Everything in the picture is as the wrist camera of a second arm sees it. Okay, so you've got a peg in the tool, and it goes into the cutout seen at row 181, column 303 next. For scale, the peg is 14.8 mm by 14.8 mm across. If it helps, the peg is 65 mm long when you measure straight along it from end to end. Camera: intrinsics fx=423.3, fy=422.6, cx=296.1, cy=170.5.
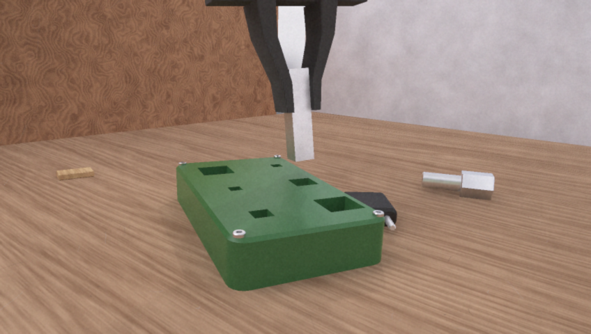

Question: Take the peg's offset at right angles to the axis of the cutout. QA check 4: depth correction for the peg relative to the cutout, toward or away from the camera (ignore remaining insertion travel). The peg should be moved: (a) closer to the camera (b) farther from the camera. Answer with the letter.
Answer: a
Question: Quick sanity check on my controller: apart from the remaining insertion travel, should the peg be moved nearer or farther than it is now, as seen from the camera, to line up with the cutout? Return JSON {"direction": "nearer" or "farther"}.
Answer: {"direction": "nearer"}
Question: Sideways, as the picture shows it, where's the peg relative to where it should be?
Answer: Too far left
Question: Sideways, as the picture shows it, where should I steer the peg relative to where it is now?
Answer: Further right
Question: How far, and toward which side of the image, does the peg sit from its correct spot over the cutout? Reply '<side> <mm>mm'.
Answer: left 2mm
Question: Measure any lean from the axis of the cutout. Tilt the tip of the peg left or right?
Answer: Left
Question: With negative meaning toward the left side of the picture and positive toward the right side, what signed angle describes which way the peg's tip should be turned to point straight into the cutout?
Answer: -6°
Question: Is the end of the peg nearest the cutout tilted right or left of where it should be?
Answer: right
